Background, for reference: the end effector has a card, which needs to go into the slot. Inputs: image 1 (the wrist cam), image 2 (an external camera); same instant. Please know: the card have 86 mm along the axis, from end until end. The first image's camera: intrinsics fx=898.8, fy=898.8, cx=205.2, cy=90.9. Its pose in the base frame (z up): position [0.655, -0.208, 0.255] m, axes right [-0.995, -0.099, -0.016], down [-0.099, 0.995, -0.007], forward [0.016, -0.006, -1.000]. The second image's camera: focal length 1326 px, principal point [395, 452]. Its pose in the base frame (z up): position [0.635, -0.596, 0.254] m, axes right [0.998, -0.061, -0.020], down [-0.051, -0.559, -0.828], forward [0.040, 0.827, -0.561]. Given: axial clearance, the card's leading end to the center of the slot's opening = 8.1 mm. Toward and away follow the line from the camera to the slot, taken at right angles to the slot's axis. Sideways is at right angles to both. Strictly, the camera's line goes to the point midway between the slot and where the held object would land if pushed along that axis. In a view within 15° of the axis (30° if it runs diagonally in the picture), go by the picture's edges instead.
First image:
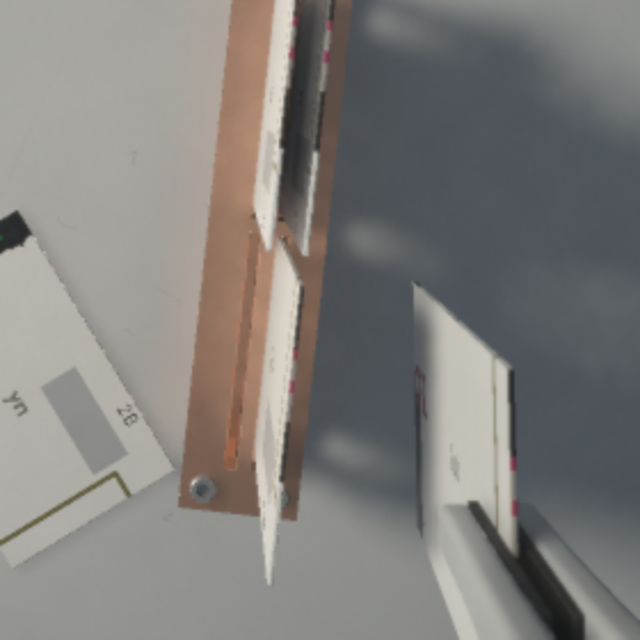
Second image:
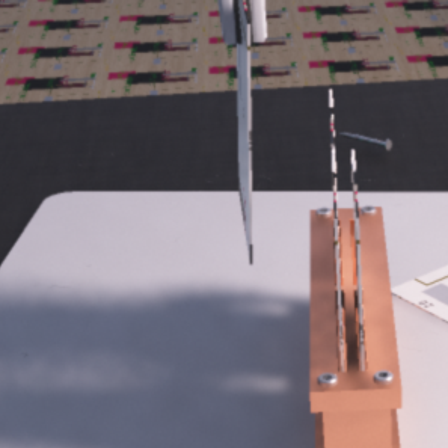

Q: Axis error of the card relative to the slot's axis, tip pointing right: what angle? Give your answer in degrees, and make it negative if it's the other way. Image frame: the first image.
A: 2
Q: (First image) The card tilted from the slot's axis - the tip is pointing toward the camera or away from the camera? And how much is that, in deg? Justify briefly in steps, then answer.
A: Tip at [416, 402]
50 mm back along its center line: [461, 480]
If it were straight, that would be at [480, 501]
The difference has a component of 25.4 px toward the camera
At about 5.86 px/mm, that's 25.4 / 5.86 = 4.3 mm
Its rear end leans asin(4.3 / 50) = 5° that way, so its tip points away from the camera
=> Away, 5 degrees
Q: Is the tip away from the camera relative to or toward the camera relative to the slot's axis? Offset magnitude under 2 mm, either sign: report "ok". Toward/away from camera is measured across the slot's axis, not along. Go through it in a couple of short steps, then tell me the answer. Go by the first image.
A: The first image: tip at [416, 402], slot at [243, 351]
The second image: tip at [245, 228], slot at [355, 250]
Let g be the gap along the axis, d the offset away from the first image's camera, and s the offset to the right in the first image
s ≈ 33.3 mm
In the first image it looks 14.5 mm out along the axis: 0.27 g + 0.93 d - 0.27 s = 14.5
In the second image it looks 9.3 mm out along the axis: 0.9 g + 0.38 d - 0.2 s = 9.3
Solving: g = 8.1 mm, d = 22.9 mm
=> Away
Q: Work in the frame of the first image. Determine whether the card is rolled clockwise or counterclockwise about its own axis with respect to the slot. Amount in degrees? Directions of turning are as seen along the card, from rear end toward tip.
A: Counterclockwise, 6 degrees
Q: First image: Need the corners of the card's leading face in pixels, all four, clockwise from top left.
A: [413, 288], [417, 288], [420, 519], [416, 518]
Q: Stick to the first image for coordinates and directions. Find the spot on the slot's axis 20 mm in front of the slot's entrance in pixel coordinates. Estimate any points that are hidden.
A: [245, 377]
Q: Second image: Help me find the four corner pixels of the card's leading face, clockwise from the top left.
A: [239, 197], [241, 196], [252, 263], [249, 263]
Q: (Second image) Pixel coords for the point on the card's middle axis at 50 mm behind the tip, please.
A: [243, 98]
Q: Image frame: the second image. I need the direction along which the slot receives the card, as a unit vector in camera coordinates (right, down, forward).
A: [0.02, 0.83, 0.56]
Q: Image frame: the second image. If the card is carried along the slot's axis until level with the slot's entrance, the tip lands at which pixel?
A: [247, 248]
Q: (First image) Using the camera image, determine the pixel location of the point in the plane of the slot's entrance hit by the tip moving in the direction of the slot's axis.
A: [409, 390]
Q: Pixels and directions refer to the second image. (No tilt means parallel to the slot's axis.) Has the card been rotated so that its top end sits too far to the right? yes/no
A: yes
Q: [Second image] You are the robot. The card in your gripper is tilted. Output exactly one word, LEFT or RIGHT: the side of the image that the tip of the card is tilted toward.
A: LEFT
